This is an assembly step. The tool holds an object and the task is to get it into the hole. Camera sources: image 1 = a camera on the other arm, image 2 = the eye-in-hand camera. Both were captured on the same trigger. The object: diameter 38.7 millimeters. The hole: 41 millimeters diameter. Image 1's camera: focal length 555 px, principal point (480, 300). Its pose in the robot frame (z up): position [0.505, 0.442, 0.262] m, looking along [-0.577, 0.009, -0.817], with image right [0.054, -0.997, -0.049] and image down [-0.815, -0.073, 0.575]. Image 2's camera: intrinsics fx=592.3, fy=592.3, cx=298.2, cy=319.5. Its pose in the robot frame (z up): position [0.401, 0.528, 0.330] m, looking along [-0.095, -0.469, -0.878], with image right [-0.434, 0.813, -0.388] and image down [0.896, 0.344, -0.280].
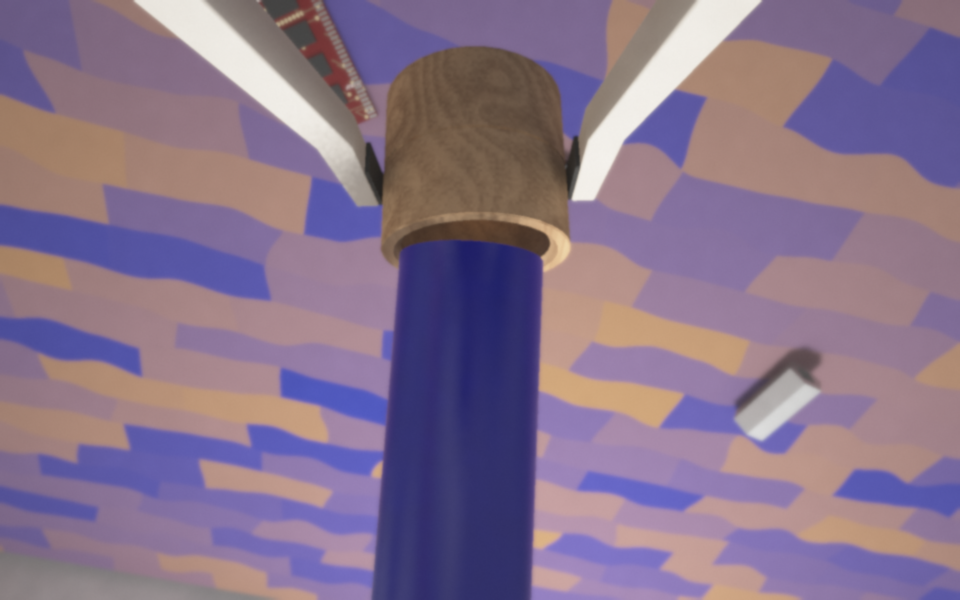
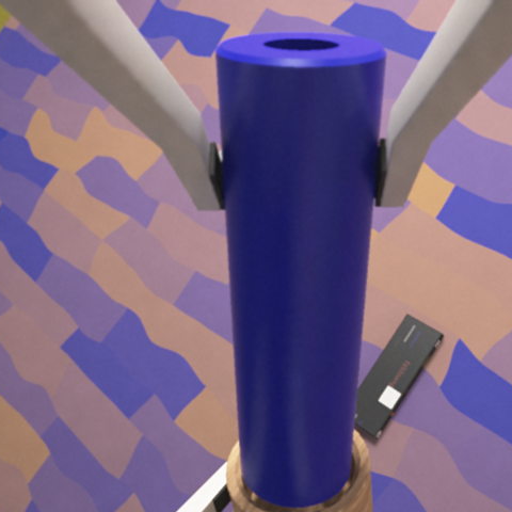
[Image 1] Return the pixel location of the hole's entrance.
(475, 254)
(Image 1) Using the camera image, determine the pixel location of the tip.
(471, 260)
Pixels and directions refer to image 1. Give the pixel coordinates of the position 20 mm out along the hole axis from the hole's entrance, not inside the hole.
(476, 325)
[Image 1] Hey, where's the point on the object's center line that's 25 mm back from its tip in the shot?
(466, 353)
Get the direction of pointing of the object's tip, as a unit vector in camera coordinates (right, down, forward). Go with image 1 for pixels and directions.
[0.05, -0.98, 0.18]
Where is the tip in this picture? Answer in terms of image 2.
(295, 462)
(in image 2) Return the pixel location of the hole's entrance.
(297, 462)
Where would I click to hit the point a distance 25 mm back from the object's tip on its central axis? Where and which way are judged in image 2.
(296, 409)
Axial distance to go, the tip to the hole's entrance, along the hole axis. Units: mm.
2.6 mm
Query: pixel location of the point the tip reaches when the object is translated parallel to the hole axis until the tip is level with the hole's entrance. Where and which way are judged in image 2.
(296, 467)
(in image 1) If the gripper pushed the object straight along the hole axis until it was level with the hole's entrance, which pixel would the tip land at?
(471, 251)
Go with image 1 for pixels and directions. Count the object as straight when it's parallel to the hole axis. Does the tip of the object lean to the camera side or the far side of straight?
It leans to the camera side, by 6°.
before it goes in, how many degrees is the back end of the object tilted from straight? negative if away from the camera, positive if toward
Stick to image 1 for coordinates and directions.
-6°
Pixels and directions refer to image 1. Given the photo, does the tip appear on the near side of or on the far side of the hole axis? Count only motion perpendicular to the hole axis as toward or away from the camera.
Near side
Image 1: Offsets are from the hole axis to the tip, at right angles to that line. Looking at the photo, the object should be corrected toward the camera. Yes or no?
No
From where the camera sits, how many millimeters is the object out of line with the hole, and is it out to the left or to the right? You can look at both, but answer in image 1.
1.2 mm, to the left
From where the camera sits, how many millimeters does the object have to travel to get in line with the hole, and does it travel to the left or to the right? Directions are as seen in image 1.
1.2 mm, to the right
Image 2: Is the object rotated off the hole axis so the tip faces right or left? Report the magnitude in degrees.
Left, 7°
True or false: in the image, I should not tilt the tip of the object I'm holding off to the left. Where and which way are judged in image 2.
True
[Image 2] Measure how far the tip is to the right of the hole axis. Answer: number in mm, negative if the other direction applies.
-0.5
